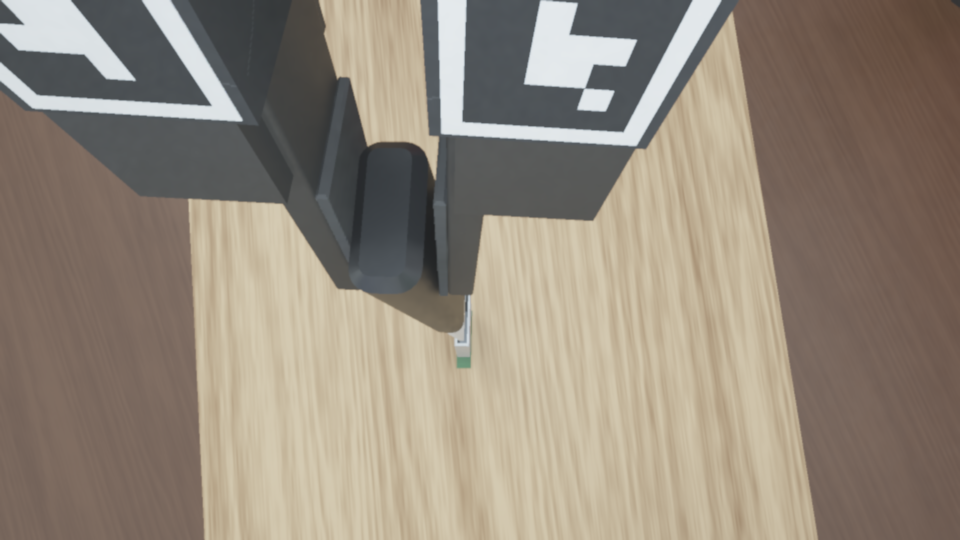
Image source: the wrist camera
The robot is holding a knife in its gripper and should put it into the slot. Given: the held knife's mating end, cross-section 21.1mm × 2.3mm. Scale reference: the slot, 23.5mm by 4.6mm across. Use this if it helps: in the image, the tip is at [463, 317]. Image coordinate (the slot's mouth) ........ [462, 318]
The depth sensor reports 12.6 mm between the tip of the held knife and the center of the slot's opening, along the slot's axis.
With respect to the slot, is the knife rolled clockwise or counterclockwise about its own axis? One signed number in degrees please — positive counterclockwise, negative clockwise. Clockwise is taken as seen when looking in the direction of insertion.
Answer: -1

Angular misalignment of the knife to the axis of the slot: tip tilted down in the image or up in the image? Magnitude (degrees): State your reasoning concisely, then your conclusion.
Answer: Tip at [463, 317]
50 mm back along its center line: [453, 303]
If it were straight, that would be at [460, 288]
The difference has a component of 14.3 px down in the image
At about 2.8 px/mm, that's 14.3 / 2.8 = 5.1 mm
Its back end leans asin(5.1 / 50) = 6° that way, so its tip points up in the image
So: Up, 6 degrees

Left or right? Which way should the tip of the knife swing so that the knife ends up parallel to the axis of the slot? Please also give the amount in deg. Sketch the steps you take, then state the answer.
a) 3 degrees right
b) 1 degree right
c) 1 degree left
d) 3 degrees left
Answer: Tip at [463, 317]
50 mm back along its center line: [453, 303]
If it were straight, that would be at [460, 288]
The difference has a component of 7.1 px left
At about 2.89 px/mm, that's 7.1 / 2.89 = 2.5 mm
Its back end leans asin(2.5 / 50) = 3° that way, so its tip points right
So: d

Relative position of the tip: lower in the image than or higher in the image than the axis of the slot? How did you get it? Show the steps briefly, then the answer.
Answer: Tip at [463, 317], slot at [462, 318]
Gap along the axis ≈ 12.6 mm
Pushed straight in, it lands at [463, 322]
Its miss has a component of 3.9 px down in the image
Scale that way ≈ 2.07 px/mm
Offset = 3.9 / 2.07 = 1.9 mm
So: Lower
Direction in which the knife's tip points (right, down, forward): [0.04, 0.20, 0.98]
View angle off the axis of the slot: 11 degrees
